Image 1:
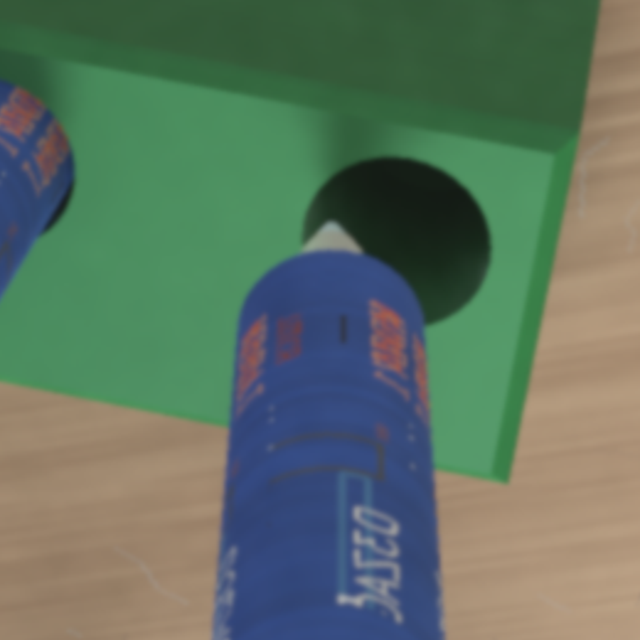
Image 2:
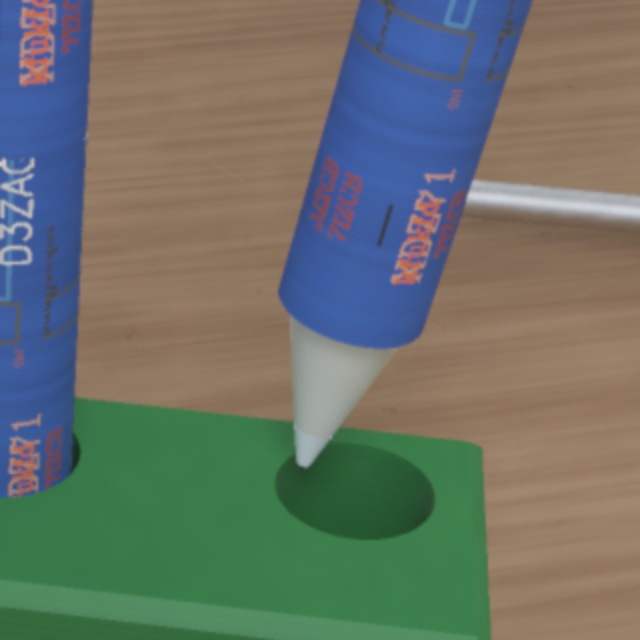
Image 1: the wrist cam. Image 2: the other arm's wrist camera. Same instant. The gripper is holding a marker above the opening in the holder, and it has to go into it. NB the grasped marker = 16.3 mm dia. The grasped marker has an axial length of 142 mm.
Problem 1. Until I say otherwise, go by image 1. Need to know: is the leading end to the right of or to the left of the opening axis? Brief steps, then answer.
Leading end at [331, 230], opening at [396, 244]
Gap along the axis ≈ 2.1 mm
Pushed straight in, it lands at [335, 220]
Its miss has a component of 65.4 px to the left
Scale that way ≈ 10.51 px/mm
Offset = 65.4 / 10.51 = 6.2 mm
Answer: Left
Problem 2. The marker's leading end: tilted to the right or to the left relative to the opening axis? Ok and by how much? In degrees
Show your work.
Leading end at [331, 230]
50 mm back along its center line: [329, 511]
If it were straight, that would be at [231, 510]
The difference has a component of 93.0 px to the right
At about 13.18 px/mm, that's 93.0 / 13.18 = 7.1 mm
Its rear end leans asin(7.1 / 50) = 8° that way, so its leading end points to the left
Answer: Left, 8 degrees
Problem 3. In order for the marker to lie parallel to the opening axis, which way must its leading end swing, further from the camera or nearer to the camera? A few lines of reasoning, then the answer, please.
Leading end at [331, 230]
50 mm back along its center line: [329, 511]
If it were straight, that would be at [231, 510]
The difference has a component of 25.9 px nearer to the camera
At about 11.06 px/mm, that's 25.9 / 11.06 = 2.3 mm
Its rear end leans asin(2.3 / 50) = 3° that way, so its leading end points further from the camera
Answer: Nearer
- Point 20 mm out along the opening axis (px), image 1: [367, 342]
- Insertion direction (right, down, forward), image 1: [0.15, -0.43, 0.89]
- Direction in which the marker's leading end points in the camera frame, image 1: [0.00, -0.43, 0.90]
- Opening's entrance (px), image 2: [354, 489]
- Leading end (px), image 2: [303, 462]
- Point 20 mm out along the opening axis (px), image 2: [375, 341]
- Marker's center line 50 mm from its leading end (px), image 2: [425, 65]
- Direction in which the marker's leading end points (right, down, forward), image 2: [-0.20, 0.83, 0.52]
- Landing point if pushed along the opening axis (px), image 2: [301, 477]
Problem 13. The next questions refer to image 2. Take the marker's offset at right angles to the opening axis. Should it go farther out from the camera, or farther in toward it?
Farther in toward the camera, 1.0 mm.
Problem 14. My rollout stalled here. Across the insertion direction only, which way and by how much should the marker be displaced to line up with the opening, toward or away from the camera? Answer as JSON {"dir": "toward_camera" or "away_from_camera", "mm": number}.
{"dir": "toward_camera", "mm": 1.0}
